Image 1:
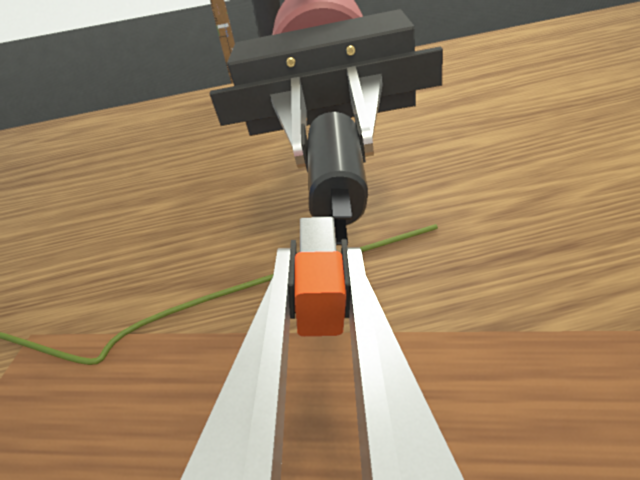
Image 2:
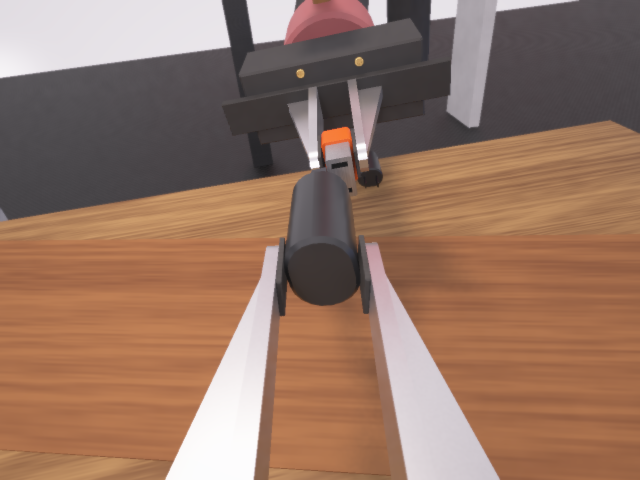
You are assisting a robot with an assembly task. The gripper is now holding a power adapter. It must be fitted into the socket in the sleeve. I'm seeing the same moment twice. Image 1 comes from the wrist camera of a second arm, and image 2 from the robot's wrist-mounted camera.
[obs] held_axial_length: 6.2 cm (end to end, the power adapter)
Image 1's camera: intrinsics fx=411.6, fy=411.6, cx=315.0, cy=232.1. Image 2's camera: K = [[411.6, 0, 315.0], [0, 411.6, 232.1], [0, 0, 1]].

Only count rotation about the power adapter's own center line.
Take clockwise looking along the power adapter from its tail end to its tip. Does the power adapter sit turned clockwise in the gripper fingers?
No

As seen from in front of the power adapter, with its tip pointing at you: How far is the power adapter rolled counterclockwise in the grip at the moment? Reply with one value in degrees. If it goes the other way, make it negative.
-12
